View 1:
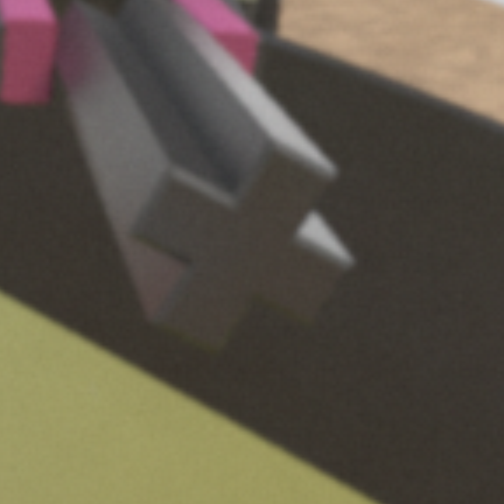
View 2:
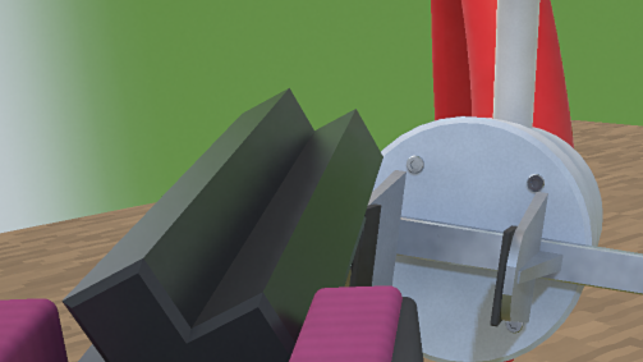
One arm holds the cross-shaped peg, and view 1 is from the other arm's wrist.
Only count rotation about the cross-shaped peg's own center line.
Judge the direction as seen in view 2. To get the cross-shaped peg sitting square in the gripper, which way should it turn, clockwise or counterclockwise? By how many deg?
Clockwise, 25 deg
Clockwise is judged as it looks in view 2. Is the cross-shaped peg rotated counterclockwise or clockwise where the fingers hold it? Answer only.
Counterclockwise
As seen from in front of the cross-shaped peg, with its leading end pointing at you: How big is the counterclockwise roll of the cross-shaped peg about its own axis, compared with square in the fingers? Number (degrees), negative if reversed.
-25
